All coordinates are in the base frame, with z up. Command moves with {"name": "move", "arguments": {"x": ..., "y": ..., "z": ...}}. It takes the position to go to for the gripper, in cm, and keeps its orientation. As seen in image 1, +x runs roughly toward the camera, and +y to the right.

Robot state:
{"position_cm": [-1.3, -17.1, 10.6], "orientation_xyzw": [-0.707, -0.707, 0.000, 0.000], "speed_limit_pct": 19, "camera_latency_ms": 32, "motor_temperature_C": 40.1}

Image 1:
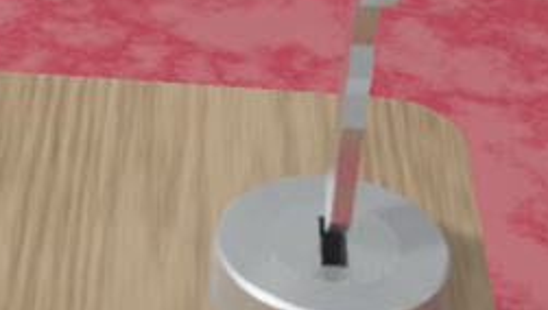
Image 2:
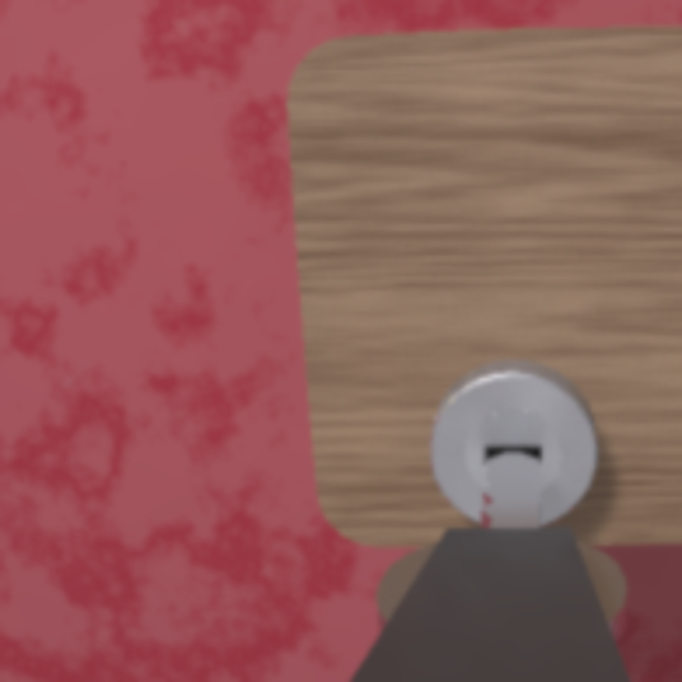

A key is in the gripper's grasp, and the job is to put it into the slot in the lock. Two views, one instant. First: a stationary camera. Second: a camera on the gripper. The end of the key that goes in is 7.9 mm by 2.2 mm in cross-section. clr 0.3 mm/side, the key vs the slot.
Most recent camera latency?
32 ms
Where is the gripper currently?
[-1.3, -17.1, 10.6]
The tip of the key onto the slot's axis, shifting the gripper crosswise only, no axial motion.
{"name": "move", "arguments": {"x": -1.3, "y": -17.1, "z": 10.6}}
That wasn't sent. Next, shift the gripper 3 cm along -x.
{"name": "move", "arguments": {"x": -4.3, "y": -17.1, "z": 10.6}}
